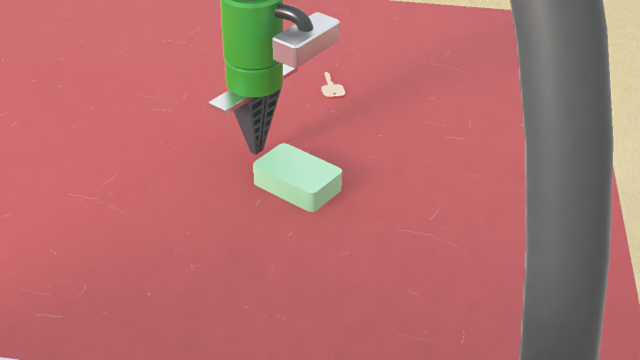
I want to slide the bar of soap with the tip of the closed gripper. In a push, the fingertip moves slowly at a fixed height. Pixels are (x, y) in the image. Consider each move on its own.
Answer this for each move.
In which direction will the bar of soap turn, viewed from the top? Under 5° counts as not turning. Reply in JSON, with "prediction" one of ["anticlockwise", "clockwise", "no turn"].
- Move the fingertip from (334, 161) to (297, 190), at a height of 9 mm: {"prediction": "clockwise"}
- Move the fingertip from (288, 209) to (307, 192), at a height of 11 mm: {"prediction": "anticlockwise"}
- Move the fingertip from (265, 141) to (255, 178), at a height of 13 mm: {"prediction": "anticlockwise"}
